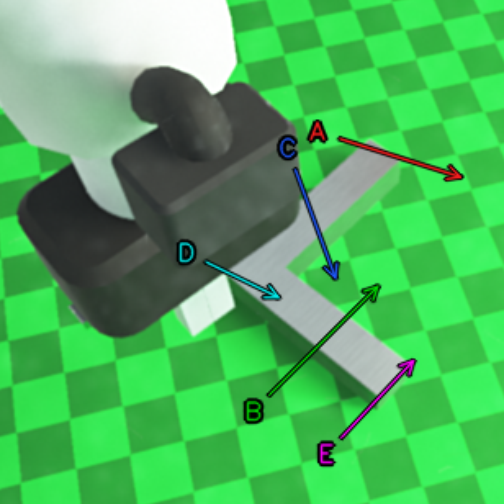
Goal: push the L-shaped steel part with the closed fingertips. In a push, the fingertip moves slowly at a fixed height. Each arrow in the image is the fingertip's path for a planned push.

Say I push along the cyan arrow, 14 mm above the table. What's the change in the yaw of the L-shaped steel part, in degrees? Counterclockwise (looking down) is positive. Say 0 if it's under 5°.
20

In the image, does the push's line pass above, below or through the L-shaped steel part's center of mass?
Below it

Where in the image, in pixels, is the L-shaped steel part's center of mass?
(321, 269)
